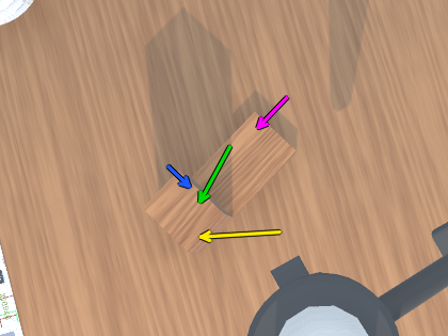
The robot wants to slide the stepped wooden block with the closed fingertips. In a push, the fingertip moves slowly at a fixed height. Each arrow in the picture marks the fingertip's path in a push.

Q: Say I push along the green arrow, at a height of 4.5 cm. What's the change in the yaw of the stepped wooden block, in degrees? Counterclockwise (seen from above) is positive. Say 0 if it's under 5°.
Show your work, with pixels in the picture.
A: The push goes from [229, 146] to [200, 201].
In the picture, it goes mostly down.
The center of mass is at [203, 201].
The push's line passes through the center of mass.
Pushing down, through the center of mass, slides it with almost no turn.
Answer: 0
